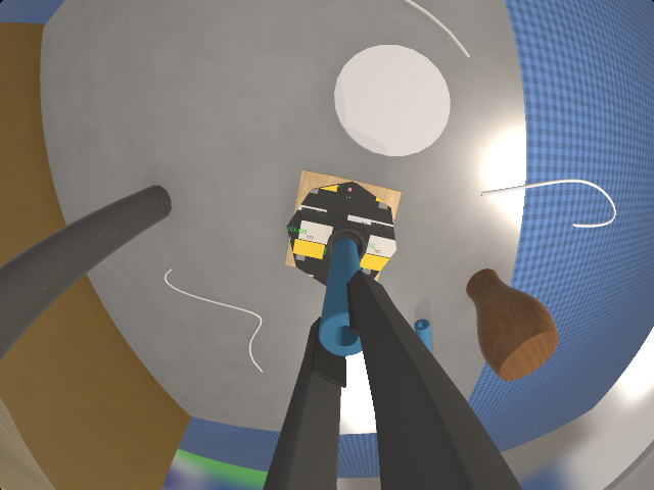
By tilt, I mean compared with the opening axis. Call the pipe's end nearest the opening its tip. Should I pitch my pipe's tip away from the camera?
No.

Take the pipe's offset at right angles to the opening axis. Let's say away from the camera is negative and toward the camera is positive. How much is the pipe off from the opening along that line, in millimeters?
-1.7 mm

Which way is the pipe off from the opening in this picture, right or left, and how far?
Left, 1.7 mm

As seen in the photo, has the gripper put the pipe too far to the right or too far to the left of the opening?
It has put it too far to the left.

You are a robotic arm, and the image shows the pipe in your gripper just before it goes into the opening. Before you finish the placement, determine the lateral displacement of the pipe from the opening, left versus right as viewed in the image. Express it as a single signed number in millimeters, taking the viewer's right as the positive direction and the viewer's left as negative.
-1.7 mm
